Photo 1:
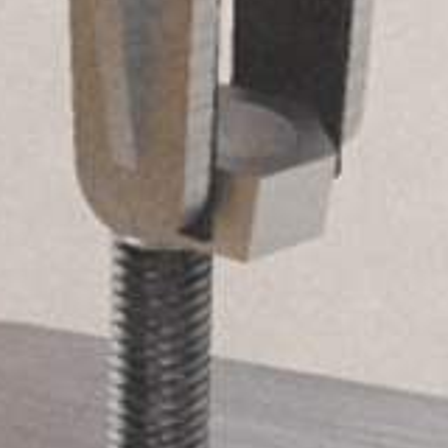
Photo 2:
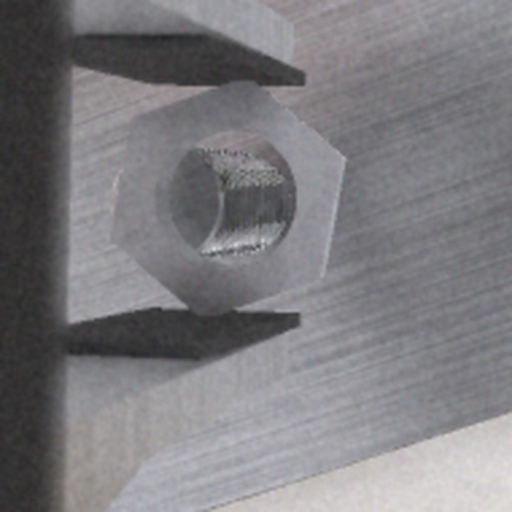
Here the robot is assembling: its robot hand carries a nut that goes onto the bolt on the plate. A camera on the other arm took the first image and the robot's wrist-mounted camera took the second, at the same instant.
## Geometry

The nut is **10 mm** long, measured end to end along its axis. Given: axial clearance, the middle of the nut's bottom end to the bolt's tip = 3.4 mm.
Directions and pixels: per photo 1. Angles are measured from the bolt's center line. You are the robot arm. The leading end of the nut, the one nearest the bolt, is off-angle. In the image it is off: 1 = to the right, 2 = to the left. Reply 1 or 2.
2
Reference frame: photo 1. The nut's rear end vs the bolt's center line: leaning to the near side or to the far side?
near side
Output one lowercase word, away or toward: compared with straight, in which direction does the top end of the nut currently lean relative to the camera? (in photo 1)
toward
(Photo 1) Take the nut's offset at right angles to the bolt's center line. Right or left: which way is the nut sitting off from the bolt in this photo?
right
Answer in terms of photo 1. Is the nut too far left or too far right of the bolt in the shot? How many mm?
Right, 6.7 mm
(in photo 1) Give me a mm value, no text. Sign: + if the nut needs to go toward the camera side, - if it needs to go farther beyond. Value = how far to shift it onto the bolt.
-4.3
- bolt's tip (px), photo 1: (162, 222)
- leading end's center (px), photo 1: (223, 211)
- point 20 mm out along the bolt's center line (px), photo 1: (165, 51)
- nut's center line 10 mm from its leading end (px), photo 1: (236, 129)
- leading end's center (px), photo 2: (236, 198)
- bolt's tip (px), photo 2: (165, 203)
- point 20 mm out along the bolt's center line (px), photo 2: (103, 203)
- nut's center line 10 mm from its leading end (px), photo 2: (225, 198)
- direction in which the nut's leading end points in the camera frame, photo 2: [0.10, -0.01, 1.00]
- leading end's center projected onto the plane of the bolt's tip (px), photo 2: (244, 198)
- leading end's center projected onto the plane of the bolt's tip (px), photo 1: (222, 240)
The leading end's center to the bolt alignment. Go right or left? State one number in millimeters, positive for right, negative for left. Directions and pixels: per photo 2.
-7.9
